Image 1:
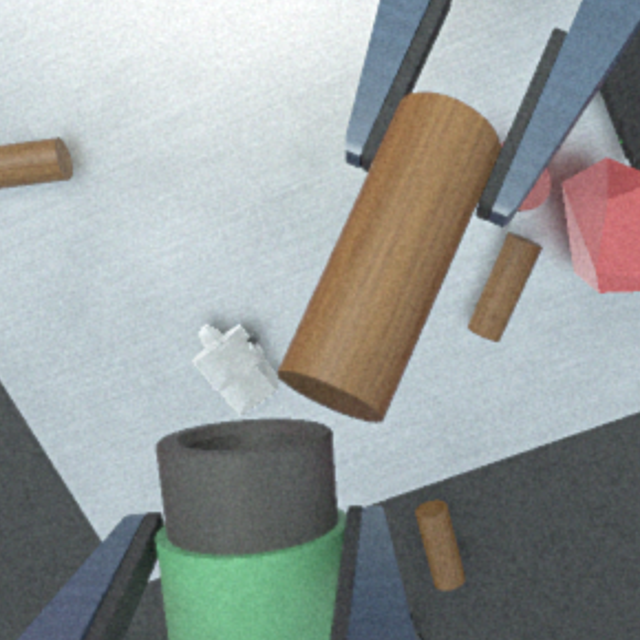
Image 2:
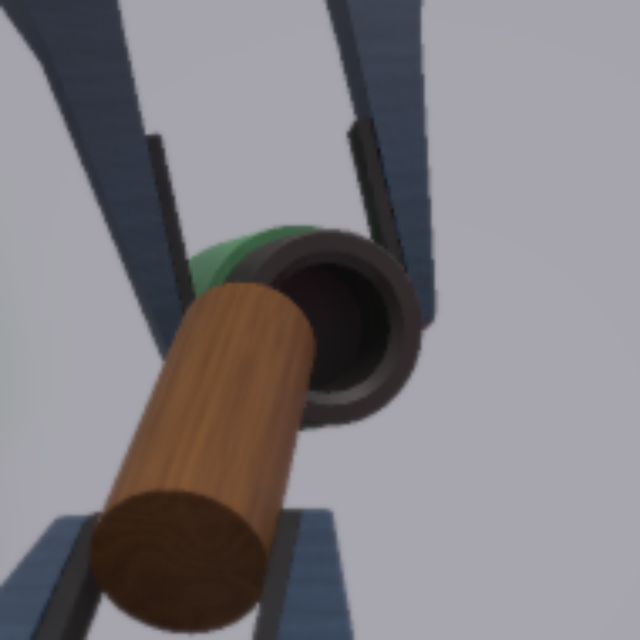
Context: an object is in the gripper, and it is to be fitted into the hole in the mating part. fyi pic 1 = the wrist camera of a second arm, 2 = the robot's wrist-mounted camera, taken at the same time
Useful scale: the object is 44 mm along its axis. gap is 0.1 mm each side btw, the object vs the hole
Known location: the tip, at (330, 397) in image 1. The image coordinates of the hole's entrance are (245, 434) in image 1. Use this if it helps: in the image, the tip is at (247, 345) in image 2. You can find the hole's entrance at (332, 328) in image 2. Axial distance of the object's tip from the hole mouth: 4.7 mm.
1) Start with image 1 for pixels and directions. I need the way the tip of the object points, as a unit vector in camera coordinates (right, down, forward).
[-0.39, 0.91, -0.14]
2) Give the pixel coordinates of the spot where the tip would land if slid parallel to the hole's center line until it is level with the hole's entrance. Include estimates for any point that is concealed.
(332, 431)
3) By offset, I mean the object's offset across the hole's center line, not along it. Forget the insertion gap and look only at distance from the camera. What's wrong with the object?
Too close to the camera.
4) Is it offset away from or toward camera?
Toward
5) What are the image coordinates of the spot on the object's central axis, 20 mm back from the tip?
(386, 271)
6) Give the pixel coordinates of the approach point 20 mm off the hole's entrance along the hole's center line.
(231, 289)
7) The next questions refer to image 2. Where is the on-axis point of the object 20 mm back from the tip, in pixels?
(220, 431)
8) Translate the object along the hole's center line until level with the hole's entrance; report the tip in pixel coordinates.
(237, 344)
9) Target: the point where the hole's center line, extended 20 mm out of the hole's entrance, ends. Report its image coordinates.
(387, 327)
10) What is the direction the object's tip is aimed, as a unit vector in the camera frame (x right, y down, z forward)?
[0.04, -0.54, 0.84]
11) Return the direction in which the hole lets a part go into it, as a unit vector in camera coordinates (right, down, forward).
[-0.36, -0.10, 0.93]
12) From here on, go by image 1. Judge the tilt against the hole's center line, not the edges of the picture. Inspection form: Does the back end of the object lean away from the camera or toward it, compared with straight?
The back end leans 21° away from the camera.
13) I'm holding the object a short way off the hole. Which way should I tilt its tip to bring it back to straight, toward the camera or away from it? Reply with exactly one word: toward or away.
away
